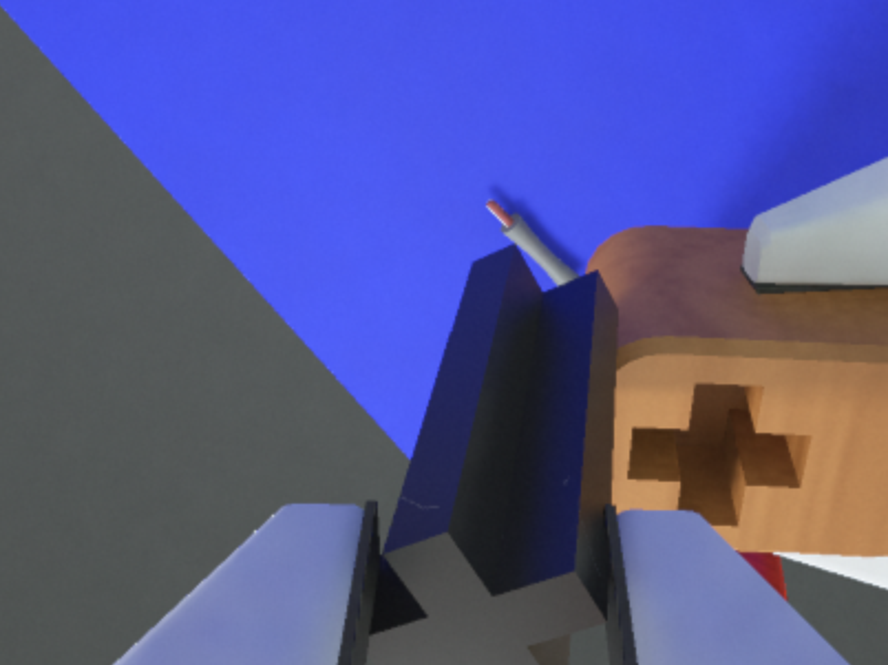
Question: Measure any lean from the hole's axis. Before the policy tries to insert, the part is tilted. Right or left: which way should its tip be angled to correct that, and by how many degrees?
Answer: Left, 3 degrees
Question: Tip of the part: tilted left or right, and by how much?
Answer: Right by 3°
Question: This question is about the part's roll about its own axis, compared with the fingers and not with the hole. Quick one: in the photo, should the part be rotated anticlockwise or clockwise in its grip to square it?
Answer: It should be rotated clockwise in its grip.
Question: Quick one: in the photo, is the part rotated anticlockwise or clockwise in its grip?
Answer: It's rotated anticlockwise in its grip.
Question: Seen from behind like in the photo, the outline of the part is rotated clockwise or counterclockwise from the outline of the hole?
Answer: counterclockwise
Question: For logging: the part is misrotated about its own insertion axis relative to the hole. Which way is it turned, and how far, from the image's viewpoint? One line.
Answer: counterclockwise 29 degrees
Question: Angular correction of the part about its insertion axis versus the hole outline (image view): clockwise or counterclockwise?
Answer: clockwise
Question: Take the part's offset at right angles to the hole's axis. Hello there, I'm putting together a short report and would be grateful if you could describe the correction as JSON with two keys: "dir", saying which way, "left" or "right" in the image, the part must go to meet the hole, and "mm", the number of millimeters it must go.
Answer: {"dir": "right", "mm": 19.4}
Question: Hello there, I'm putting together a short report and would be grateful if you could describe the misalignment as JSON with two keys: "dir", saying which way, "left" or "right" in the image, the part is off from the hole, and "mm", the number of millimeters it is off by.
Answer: {"dir": "left", "mm": 19.4}
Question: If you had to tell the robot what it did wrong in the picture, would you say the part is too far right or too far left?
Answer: I'd say it's too far left.
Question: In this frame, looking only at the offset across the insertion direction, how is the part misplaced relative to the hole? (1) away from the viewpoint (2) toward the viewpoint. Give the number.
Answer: 2
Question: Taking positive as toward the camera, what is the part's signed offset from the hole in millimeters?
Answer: +21.0 mm
